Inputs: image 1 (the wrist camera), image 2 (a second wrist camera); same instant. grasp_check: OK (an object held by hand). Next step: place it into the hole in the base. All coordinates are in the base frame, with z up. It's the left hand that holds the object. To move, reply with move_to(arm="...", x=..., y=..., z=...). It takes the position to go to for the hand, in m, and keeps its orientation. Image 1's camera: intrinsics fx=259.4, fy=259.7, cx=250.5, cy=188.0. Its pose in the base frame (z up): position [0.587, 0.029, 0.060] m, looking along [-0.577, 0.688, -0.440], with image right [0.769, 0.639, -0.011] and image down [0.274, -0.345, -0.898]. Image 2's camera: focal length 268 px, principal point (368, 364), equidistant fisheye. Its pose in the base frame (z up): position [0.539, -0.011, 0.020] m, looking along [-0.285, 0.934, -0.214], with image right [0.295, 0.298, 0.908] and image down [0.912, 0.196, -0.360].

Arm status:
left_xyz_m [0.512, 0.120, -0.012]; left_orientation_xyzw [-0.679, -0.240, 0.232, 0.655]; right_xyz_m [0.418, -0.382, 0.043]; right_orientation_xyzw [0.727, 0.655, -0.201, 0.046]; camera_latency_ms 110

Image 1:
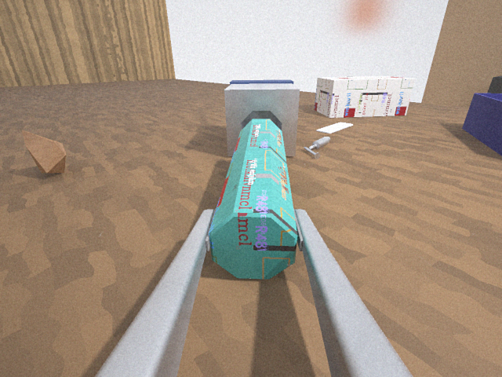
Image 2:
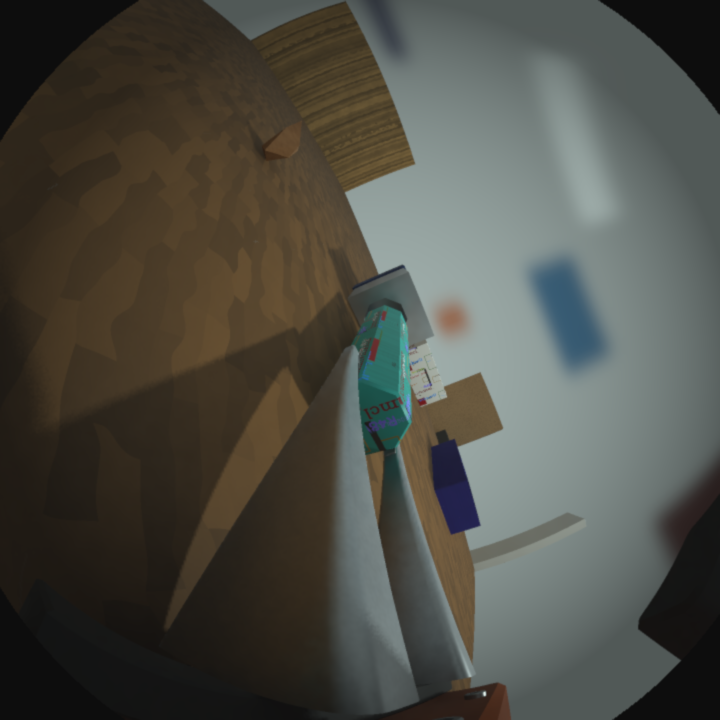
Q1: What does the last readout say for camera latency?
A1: 110 ms
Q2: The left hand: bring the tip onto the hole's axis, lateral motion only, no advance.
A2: move_to(arm="left", x=0.512, y=0.120, z=-0.012)
